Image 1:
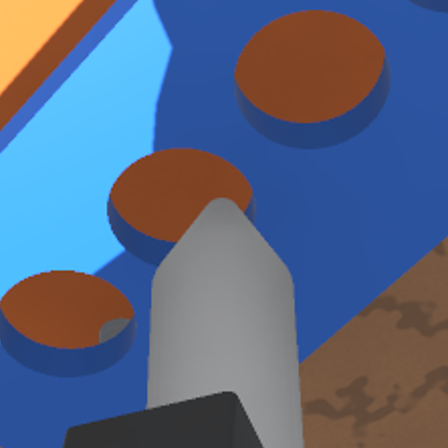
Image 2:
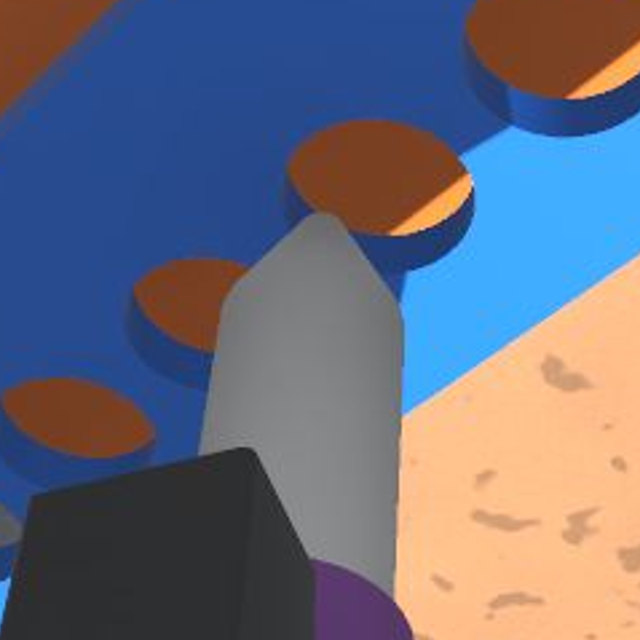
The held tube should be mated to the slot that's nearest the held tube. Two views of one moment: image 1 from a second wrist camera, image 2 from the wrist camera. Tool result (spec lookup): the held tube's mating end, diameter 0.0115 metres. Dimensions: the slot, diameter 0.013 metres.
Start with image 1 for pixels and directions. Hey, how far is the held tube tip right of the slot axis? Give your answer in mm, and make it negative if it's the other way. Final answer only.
3
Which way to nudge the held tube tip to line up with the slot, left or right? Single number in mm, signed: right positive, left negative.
-3
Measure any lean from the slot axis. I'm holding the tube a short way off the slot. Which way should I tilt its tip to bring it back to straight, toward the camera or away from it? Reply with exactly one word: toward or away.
away
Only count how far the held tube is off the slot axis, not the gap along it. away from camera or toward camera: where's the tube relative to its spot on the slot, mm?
toward camera, 1 mm
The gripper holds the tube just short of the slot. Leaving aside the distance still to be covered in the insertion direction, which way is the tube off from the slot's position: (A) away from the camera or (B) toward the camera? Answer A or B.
B
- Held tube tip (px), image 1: (222, 211)
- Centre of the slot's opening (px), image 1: (182, 211)
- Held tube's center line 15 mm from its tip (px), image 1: (223, 331)
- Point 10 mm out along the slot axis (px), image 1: (184, 281)
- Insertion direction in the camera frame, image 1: [-0.10, -0.67, 0.74]
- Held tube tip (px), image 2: (322, 229)
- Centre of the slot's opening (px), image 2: (377, 199)
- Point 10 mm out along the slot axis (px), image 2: (365, 300)
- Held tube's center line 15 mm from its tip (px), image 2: (307, 378)
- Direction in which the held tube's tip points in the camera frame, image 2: [0.03, -0.67, 0.74]
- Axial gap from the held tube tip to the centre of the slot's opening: 2 mm
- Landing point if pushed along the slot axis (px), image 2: (324, 211)
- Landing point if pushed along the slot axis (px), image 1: (221, 198)
